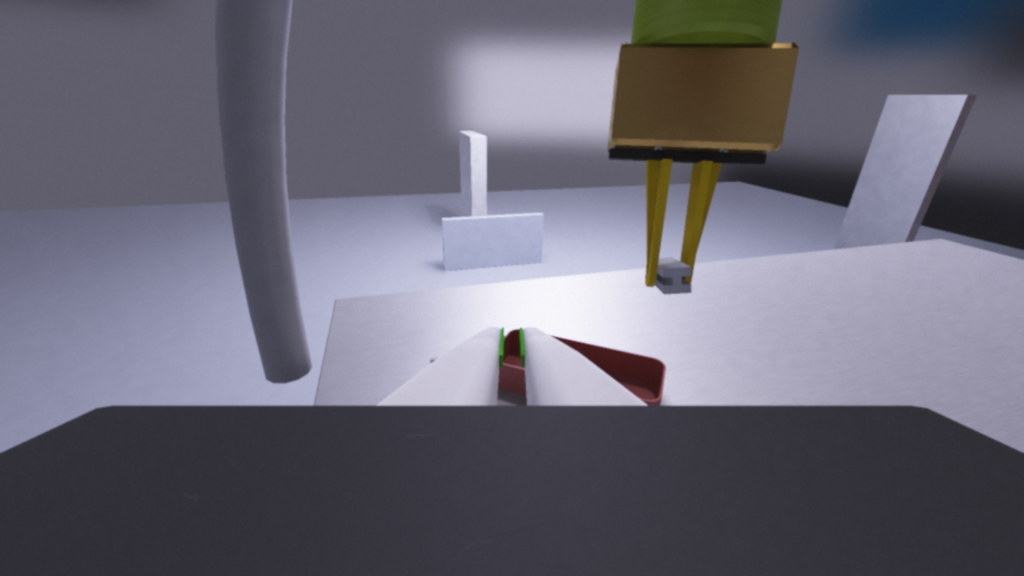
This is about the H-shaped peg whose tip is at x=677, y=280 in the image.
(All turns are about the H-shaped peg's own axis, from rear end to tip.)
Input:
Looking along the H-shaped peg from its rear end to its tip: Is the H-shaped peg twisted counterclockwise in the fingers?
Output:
no
